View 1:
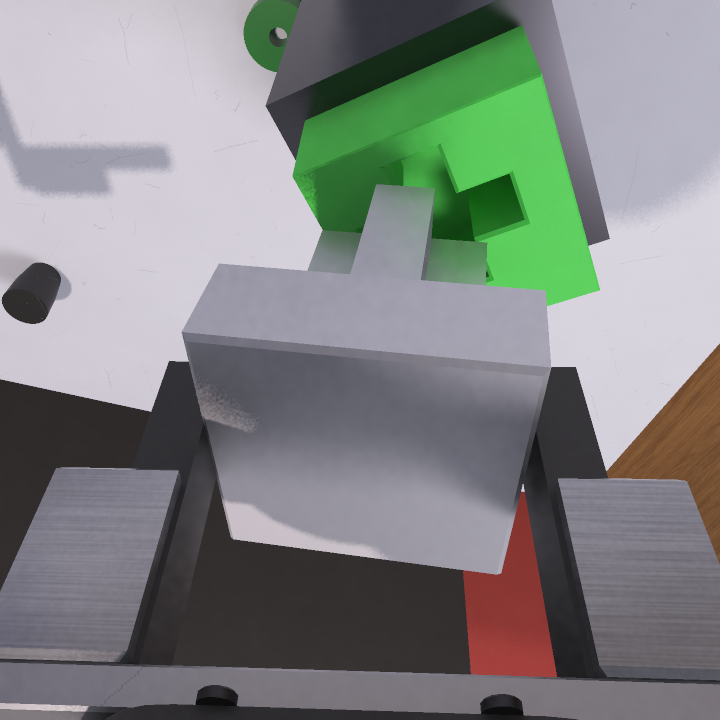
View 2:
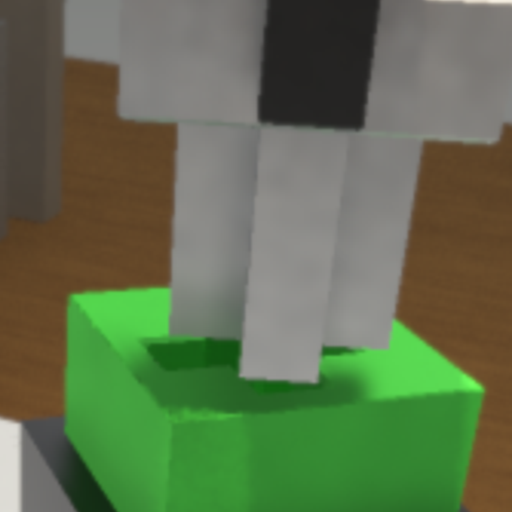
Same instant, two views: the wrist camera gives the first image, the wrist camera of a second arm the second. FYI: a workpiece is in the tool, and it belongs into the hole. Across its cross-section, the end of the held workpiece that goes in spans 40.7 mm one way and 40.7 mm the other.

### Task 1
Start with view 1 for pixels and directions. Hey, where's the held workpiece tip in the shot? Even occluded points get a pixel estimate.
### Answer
x=402, y=259
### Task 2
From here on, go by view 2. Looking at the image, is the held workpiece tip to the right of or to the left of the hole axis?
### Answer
Right
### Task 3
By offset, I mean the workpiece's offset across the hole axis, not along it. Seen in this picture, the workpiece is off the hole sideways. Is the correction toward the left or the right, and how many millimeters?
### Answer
Toward the left, 4.6 mm
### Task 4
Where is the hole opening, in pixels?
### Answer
x=251, y=345
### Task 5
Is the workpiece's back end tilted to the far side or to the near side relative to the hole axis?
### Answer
Near side
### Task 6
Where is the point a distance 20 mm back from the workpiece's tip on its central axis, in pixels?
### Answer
x=288, y=224
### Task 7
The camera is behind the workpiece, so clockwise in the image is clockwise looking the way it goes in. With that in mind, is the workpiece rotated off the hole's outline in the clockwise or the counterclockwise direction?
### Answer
It's rotated off in the clockwise direction.
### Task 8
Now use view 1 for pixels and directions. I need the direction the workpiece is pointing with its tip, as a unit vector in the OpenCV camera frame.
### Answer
[0.16, -0.67, 0.73]
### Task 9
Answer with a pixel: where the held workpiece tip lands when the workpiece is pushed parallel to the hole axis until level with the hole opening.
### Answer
x=402, y=241
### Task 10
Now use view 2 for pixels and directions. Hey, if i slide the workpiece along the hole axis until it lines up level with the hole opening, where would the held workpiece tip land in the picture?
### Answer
x=273, y=366
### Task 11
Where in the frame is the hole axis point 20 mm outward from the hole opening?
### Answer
x=262, y=247
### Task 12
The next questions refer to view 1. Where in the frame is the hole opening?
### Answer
x=439, y=227
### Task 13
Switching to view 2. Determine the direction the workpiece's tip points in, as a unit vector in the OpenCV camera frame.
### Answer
[-0.04, 0.77, 0.64]
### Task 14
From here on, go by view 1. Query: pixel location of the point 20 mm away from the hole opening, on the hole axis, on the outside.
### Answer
x=443, y=273
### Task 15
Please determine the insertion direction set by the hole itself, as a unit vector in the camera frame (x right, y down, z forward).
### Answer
[0.04, -0.69, 0.73]
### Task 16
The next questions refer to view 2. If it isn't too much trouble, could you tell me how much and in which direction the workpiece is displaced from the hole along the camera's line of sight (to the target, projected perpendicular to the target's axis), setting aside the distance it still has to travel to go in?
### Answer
9.1 mm toward the camera
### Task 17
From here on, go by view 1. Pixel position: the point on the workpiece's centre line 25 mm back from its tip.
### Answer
x=390, y=321
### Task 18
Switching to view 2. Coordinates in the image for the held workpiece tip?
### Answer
x=278, y=324
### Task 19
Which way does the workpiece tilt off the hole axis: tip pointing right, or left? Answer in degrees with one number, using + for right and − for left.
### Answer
1
